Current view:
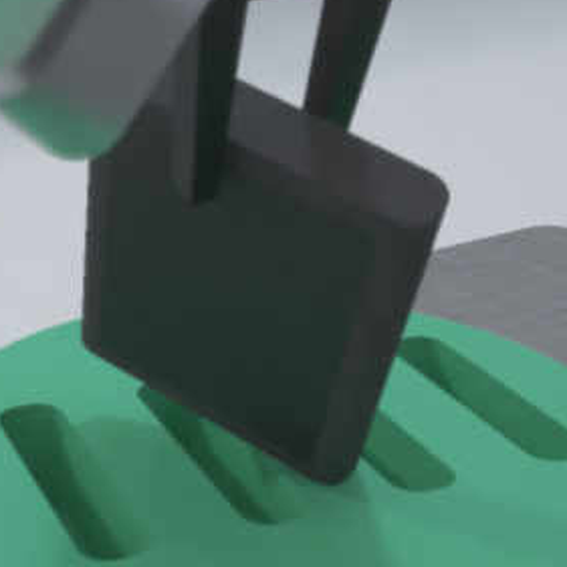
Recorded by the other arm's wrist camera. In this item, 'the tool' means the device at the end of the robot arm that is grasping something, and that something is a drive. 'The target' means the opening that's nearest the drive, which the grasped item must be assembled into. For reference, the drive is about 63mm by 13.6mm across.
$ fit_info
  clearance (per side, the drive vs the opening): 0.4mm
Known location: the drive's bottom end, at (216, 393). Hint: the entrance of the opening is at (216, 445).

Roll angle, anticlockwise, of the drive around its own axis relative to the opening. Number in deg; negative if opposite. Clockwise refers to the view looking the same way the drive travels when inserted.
36.5
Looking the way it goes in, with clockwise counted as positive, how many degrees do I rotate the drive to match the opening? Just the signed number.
+36.5
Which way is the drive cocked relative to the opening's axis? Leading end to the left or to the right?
Left
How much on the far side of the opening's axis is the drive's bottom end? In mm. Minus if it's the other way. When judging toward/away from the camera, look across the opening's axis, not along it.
0.3
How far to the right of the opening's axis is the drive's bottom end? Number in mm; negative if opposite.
-0.2
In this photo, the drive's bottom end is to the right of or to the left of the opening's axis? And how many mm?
Left, 0.2 mm
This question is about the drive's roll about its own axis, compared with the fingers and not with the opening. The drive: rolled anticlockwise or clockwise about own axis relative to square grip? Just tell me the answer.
Anticlockwise
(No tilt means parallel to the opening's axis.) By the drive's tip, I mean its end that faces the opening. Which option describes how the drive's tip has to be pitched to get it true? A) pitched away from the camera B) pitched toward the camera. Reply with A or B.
B
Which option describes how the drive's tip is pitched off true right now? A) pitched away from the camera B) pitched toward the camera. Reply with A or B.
A
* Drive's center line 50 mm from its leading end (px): (245, 235)
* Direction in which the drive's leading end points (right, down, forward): [-0.06, 0.64, 0.76]
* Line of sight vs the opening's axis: 61.3°
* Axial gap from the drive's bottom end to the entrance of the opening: 11.5 mm
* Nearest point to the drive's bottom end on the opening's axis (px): (217, 394)
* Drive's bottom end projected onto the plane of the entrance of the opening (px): (215, 444)
